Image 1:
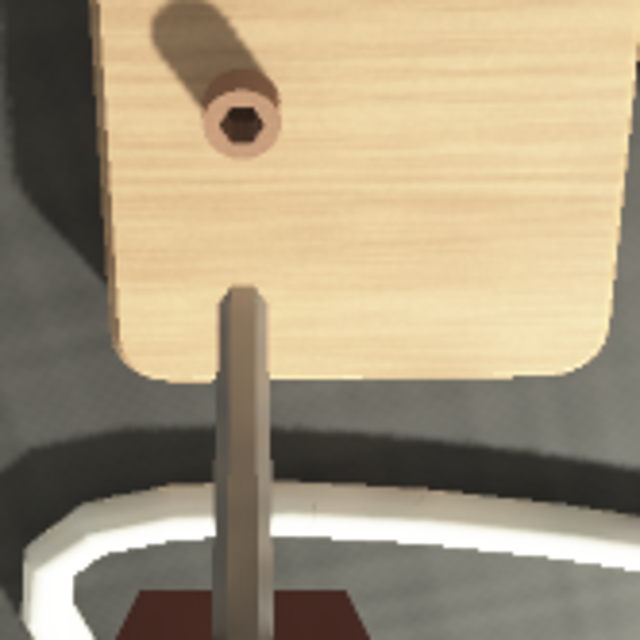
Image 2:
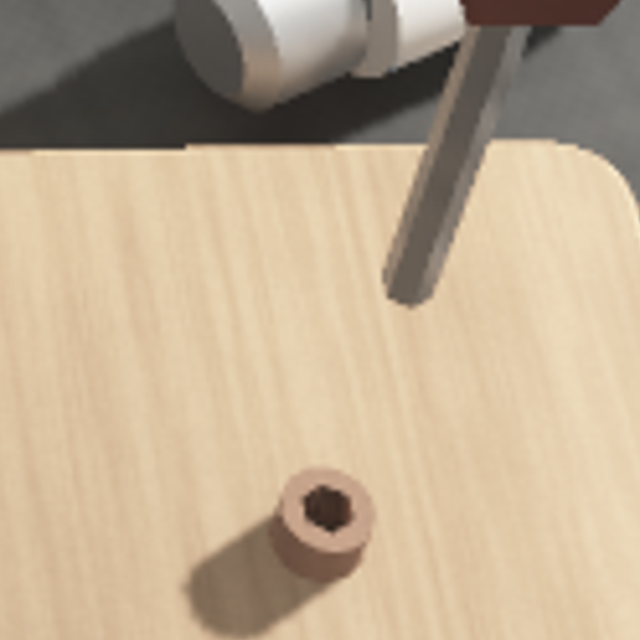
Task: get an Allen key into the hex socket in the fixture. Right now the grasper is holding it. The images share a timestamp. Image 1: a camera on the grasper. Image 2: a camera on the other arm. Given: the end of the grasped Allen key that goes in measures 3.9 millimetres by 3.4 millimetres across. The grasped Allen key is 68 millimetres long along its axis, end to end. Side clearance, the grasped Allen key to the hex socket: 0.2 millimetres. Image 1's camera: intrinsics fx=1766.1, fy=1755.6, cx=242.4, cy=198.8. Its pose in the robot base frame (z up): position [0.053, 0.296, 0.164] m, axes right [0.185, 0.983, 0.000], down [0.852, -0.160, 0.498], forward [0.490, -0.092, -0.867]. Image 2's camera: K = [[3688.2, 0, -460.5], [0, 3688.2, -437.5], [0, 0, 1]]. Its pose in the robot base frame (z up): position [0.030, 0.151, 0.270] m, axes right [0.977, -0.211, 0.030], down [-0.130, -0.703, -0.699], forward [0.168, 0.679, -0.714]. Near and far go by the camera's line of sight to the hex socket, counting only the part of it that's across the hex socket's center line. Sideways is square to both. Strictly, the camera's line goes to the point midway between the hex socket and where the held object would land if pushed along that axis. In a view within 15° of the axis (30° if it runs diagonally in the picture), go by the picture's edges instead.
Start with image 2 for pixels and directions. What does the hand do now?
It's lined up and straight, so push it straight in.
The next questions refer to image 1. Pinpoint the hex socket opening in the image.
(241,125)
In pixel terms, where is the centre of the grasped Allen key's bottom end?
(242,302)
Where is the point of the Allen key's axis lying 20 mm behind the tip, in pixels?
(242,458)
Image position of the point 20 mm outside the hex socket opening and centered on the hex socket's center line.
(241,233)
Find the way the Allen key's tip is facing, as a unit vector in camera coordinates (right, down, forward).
[0.00, -0.50, 0.87]
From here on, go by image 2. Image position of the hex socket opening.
(327,508)
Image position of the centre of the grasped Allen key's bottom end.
(406,287)
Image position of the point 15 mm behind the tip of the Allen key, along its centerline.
(449,166)
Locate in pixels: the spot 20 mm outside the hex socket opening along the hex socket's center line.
(377,369)
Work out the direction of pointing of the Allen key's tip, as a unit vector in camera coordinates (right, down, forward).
[-0.03, 0.70, 0.71]
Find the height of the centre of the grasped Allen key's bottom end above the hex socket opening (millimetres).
30.6
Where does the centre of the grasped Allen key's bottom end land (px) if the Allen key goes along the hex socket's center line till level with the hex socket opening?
(328,507)
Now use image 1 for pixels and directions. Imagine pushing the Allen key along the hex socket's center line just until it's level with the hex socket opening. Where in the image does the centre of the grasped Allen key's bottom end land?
(242,125)
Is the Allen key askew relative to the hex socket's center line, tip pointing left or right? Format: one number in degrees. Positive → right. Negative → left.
0
